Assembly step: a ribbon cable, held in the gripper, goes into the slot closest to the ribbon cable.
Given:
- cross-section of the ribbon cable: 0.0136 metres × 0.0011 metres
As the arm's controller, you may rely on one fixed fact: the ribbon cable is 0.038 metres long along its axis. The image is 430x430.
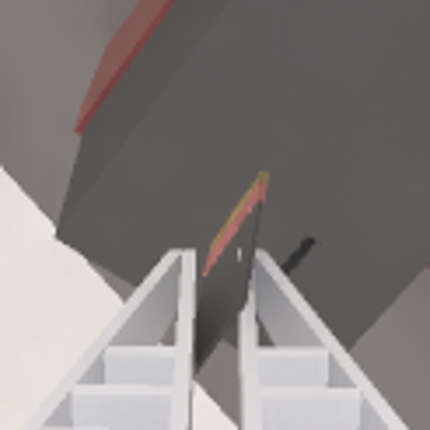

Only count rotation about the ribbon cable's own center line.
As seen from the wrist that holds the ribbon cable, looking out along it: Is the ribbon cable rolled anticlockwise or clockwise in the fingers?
Clockwise

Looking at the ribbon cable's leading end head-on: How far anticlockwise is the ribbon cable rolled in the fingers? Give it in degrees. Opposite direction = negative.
31

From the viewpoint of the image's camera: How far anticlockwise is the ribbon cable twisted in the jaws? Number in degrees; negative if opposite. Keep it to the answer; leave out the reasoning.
-31

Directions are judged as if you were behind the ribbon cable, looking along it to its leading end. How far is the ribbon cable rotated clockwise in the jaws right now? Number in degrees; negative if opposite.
31
